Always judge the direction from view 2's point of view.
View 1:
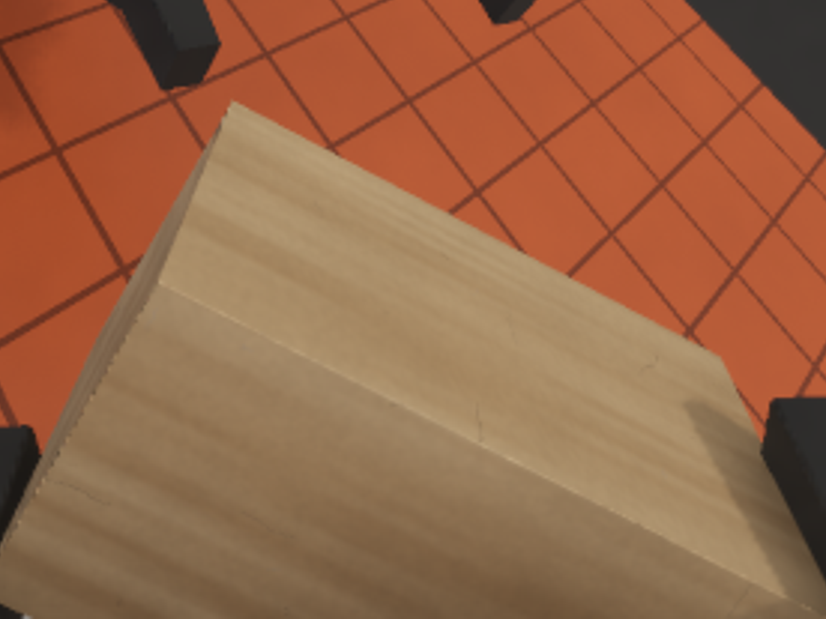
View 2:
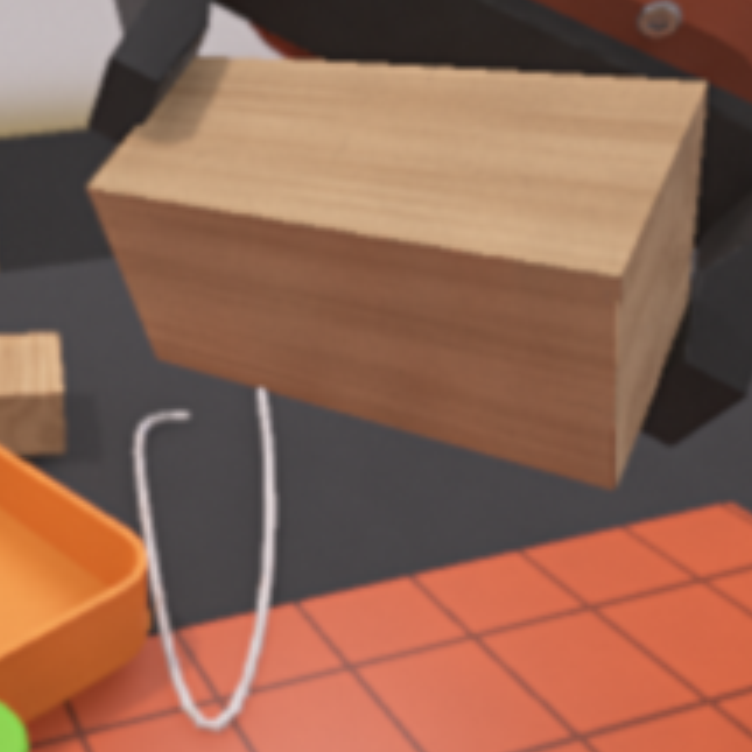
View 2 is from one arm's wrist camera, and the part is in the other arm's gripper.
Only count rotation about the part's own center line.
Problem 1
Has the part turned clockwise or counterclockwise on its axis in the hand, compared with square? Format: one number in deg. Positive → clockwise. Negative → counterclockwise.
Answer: -32
